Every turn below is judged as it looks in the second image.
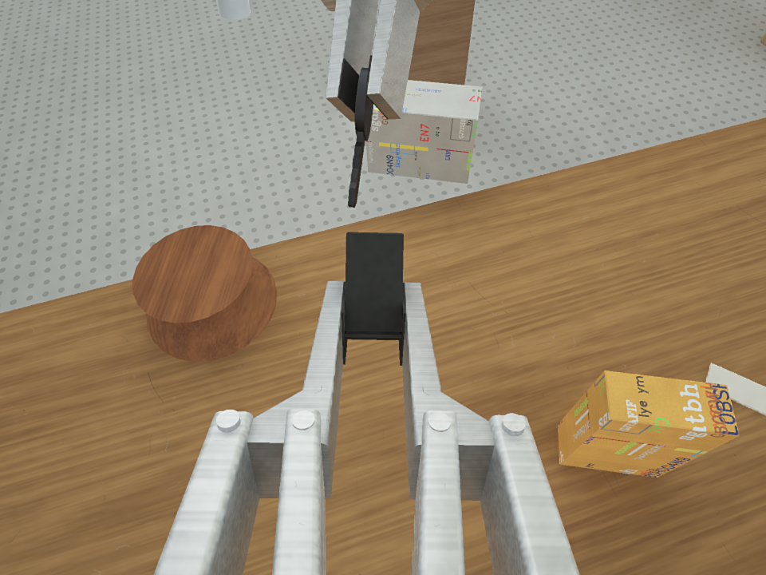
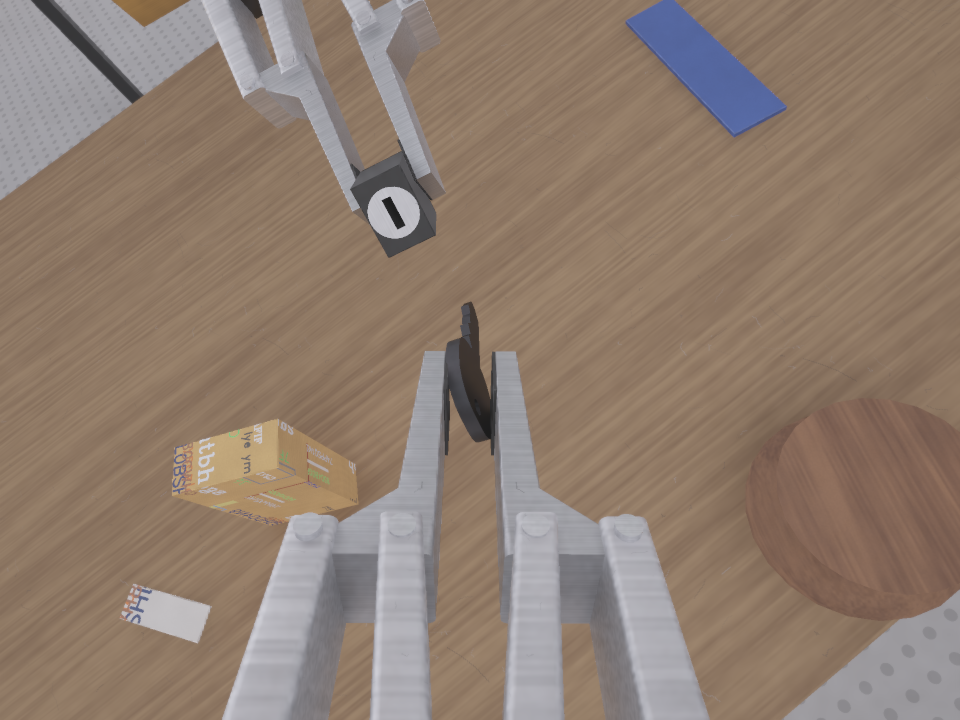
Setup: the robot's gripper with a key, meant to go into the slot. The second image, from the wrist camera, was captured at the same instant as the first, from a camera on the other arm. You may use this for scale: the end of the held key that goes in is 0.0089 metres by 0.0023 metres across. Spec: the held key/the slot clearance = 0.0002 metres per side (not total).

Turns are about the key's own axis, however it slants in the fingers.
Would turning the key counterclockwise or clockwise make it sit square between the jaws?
Clockwise

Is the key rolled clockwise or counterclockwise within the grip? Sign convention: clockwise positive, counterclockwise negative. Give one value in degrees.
-21
